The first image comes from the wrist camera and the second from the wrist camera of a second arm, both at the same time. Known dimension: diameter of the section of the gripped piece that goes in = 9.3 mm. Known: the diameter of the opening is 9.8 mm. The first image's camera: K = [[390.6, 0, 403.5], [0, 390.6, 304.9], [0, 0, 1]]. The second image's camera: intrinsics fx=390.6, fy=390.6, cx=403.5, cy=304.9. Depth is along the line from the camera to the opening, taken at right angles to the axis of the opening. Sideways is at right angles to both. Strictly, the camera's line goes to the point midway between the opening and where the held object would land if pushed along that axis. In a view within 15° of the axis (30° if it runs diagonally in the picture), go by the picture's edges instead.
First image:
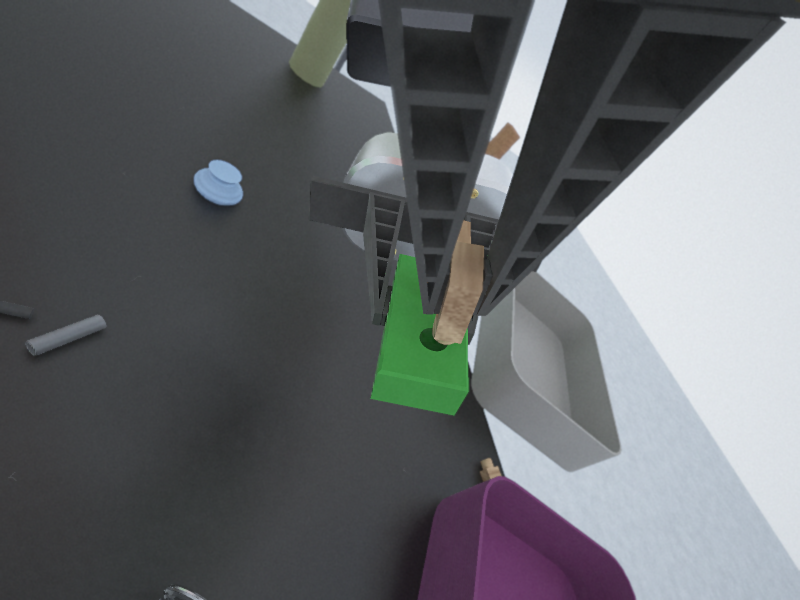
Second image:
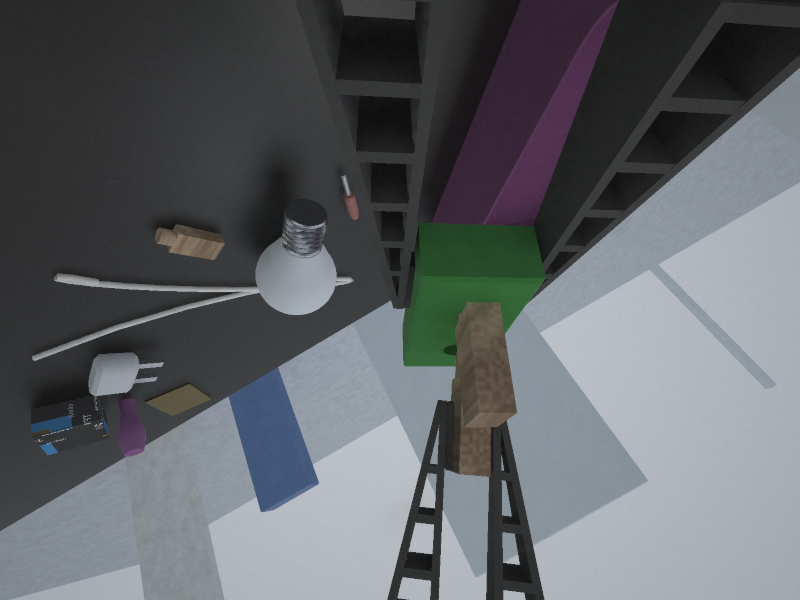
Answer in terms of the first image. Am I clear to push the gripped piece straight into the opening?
No. Swing the gripped piece's tail end 3 degrees right and 10 degrees farther from the camera, pivoting on its leading end. Move the gripped piece 2.7 mm left and 2.9 mm closer to the camera. Then guide it straight in.
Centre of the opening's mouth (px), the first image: (433, 339)
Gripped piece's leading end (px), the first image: (445, 333)
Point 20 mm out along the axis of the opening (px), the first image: (450, 297)
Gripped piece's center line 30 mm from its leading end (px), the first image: (464, 275)
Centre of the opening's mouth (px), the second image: (458, 349)
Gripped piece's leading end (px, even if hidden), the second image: (471, 353)
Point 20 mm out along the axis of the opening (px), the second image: (464, 413)
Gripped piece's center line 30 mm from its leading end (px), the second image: (468, 456)
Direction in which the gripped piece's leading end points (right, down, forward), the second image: [0.08, -0.94, 0.33]
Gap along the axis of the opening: 1.9 mm
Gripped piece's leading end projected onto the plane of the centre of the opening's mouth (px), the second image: (470, 347)
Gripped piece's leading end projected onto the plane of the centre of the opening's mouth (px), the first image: (444, 336)

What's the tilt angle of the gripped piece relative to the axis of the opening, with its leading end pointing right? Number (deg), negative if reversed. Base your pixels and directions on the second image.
+8
